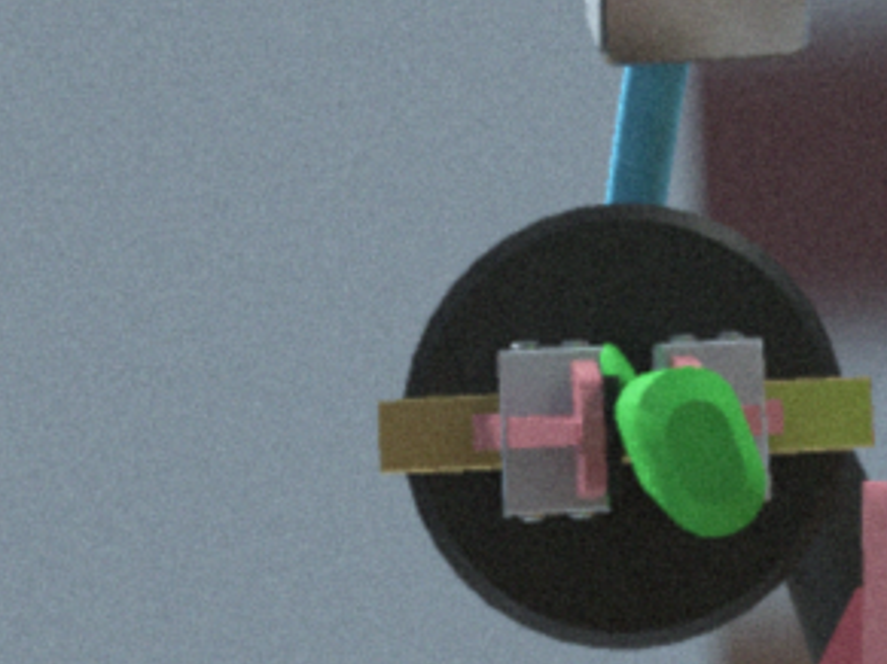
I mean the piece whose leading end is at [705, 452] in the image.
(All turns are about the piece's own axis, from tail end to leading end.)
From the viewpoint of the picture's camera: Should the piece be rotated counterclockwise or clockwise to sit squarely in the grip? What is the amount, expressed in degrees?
Clockwise, 18.6°
